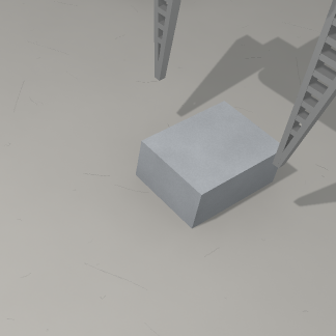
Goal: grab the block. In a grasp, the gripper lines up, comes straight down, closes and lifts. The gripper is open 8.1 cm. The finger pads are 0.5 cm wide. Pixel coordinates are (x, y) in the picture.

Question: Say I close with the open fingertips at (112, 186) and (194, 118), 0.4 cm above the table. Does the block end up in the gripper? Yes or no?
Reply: No
